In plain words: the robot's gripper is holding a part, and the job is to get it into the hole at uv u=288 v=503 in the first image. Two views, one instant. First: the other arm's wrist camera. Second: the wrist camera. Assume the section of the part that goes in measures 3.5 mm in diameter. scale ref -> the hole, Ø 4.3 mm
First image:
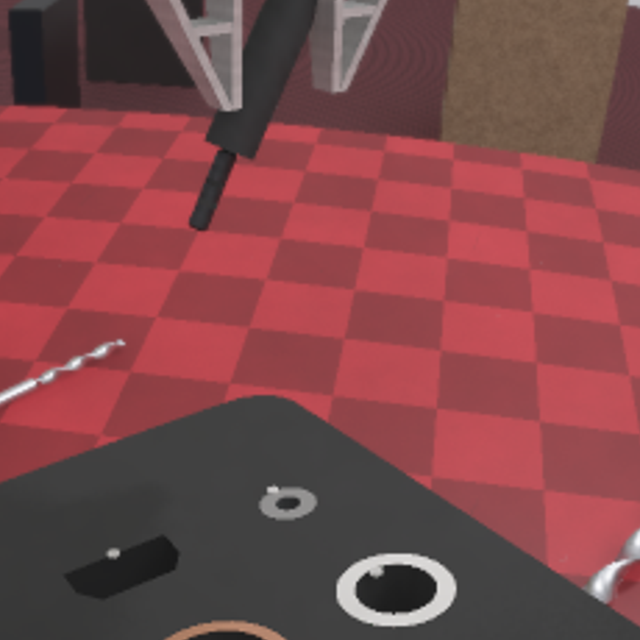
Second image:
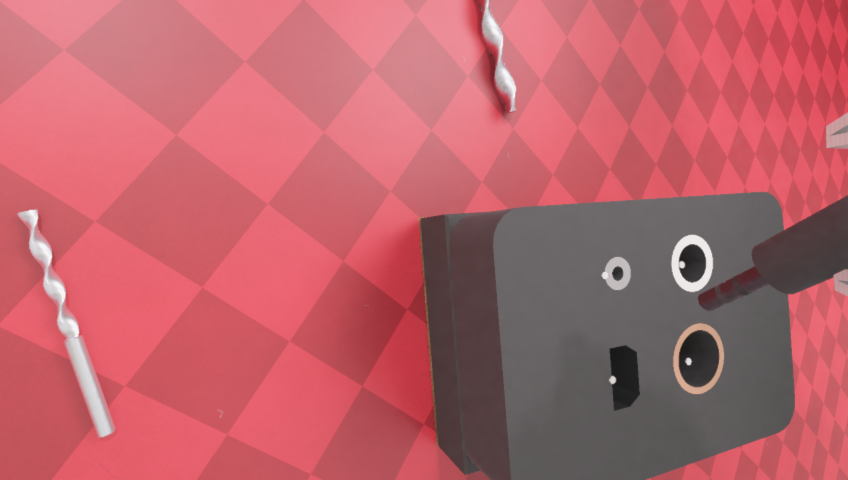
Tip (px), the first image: (196, 229)
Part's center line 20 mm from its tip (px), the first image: (242, 117)
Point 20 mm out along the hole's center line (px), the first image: (277, 397)
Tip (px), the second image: (704, 303)
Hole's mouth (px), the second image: (617, 273)
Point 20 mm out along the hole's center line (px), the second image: (678, 278)
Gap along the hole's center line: 43.1 mm
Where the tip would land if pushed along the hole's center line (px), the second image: (556, 284)
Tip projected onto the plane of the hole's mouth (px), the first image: (222, 455)
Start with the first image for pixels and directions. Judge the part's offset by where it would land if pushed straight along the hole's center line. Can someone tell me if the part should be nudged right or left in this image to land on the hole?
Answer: It should be nudged right.
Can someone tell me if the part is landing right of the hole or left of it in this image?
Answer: It's landing left of it.
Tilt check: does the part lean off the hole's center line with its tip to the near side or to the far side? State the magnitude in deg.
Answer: 12° to the near side
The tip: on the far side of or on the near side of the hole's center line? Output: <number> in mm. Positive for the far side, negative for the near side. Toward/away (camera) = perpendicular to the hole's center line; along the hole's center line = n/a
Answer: 19.0
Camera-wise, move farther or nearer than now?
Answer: Nearer
